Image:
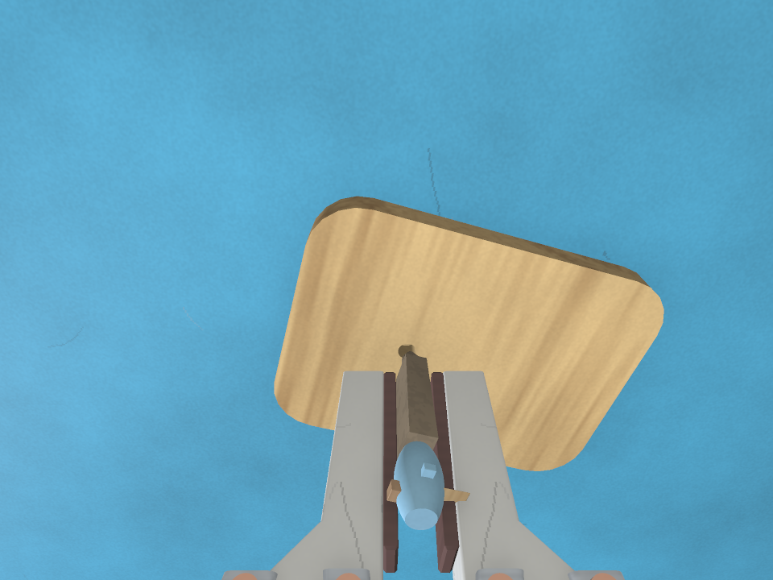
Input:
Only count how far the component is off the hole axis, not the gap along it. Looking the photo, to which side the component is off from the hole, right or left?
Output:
Right

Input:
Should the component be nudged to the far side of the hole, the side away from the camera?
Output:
No

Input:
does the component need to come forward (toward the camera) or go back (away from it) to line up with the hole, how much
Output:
forward, 1.0 mm

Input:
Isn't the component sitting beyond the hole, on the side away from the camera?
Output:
Yes
